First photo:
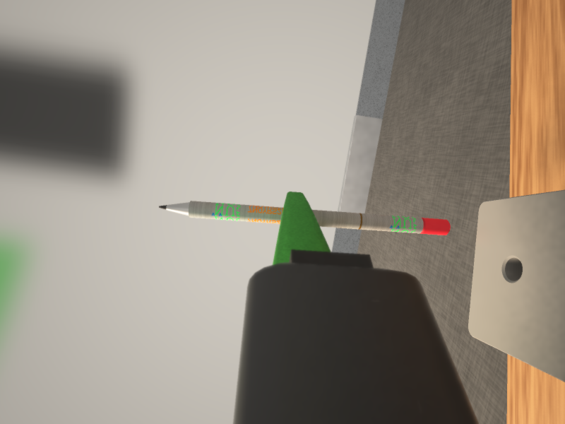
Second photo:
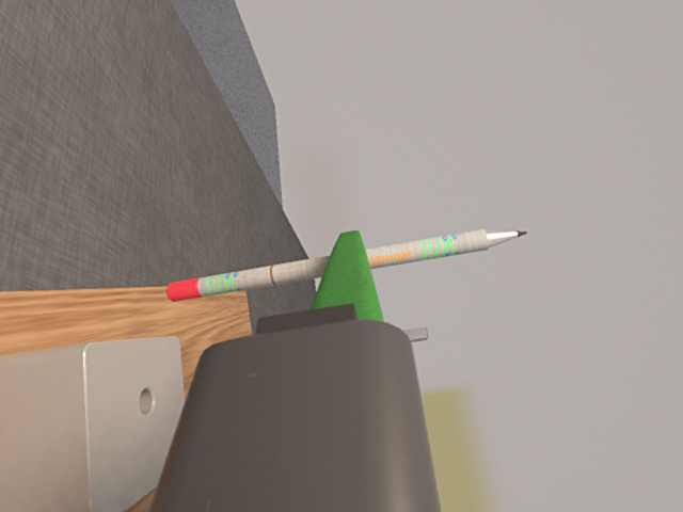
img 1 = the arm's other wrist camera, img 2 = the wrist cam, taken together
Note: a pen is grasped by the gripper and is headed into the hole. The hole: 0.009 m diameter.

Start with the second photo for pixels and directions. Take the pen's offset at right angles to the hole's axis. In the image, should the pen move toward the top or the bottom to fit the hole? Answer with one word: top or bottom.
bottom

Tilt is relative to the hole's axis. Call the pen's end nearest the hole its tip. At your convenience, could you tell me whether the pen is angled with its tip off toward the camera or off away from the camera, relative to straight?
Away

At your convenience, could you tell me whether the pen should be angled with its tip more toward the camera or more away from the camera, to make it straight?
Toward

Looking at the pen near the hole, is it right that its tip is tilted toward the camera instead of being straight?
No

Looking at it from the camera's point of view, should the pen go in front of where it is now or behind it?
front

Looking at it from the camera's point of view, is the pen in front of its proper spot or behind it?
behind
